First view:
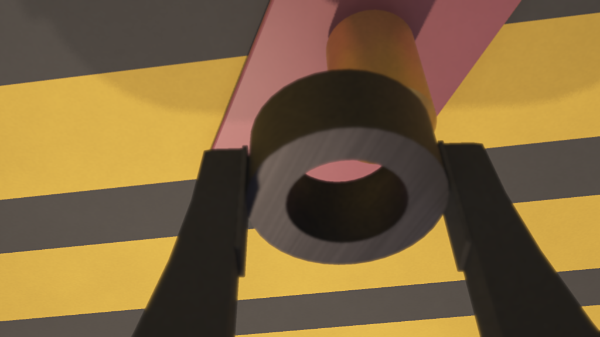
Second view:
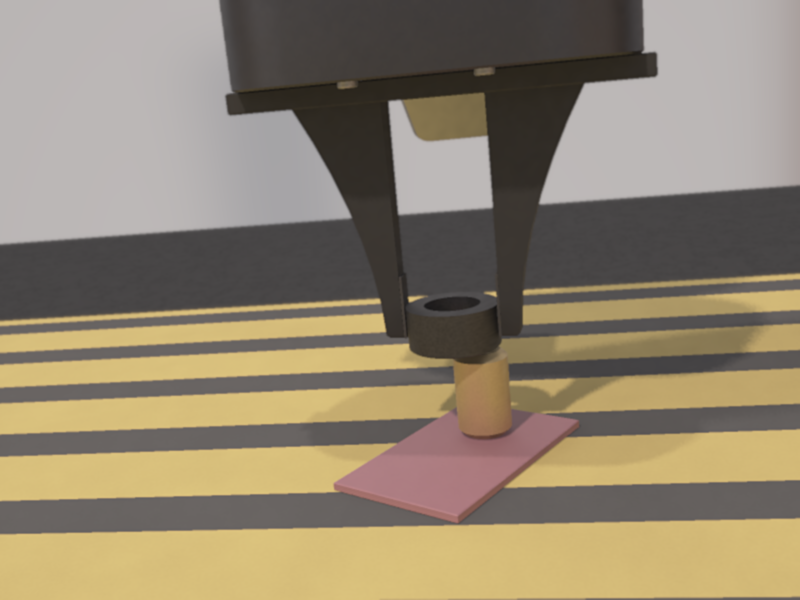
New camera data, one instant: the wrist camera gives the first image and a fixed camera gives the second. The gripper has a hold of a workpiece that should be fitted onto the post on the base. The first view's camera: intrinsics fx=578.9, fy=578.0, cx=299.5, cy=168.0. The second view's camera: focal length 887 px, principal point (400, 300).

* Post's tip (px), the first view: (386, 135)
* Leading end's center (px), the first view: (340, 143)
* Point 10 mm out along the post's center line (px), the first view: (395, 184)
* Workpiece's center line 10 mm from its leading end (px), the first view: (345, 193)
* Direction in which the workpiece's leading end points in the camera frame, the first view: [-0.02, -0.70, 0.72]
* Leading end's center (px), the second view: (455, 344)
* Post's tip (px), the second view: (479, 348)
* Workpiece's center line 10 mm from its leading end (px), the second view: (452, 310)
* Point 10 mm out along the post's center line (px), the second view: (476, 314)
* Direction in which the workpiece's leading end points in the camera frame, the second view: [0.09, 0.97, 0.24]
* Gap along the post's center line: 1.4 mm
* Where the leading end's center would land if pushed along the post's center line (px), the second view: (455, 349)
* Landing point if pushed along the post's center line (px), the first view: (339, 136)
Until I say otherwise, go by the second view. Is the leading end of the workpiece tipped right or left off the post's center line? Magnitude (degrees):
0.0°
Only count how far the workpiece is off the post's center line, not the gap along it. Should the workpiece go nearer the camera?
Yes
